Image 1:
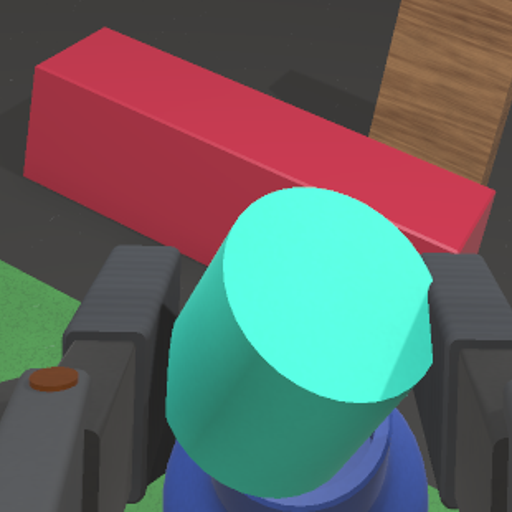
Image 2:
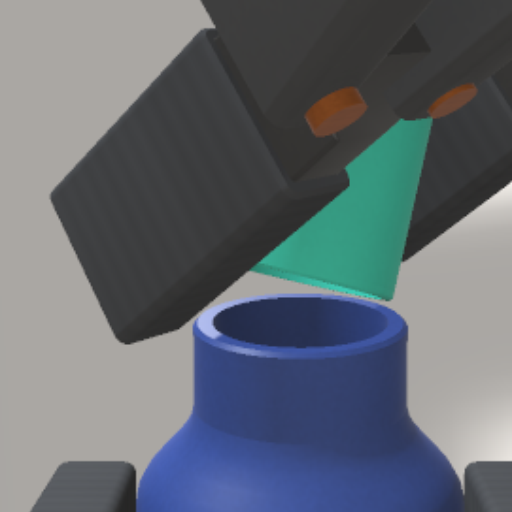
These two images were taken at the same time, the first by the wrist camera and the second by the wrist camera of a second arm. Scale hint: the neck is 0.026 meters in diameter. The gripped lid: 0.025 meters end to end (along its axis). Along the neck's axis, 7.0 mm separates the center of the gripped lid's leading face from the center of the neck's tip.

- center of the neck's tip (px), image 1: (299, 413)
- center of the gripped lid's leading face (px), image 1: (261, 387)
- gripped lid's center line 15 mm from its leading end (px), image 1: (303, 329)
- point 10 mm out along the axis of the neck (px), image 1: (301, 375)
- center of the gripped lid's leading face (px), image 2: (271, 272)
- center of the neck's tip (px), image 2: (300, 320)
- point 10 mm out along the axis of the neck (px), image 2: (300, 240)
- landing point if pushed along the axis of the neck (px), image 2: (271, 330)
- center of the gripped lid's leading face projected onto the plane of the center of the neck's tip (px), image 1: (261, 413)
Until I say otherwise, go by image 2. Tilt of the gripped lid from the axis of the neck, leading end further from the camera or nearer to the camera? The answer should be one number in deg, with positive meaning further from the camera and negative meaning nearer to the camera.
-16
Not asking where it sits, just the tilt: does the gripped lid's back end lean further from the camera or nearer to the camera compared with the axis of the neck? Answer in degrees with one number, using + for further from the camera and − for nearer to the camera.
16
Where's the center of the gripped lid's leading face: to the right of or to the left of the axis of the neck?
left
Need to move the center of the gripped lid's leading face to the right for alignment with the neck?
yes
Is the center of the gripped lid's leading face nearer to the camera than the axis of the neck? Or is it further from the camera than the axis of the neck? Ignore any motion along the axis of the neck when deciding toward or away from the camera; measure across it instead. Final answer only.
nearer
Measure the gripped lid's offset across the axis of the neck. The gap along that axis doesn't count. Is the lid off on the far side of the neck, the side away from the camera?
No
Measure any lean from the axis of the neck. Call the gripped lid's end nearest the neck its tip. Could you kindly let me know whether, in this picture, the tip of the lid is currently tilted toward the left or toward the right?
The tip is tilted toward the left.
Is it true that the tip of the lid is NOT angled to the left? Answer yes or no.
no
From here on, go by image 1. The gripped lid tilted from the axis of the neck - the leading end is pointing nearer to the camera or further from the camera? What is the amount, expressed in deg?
0°
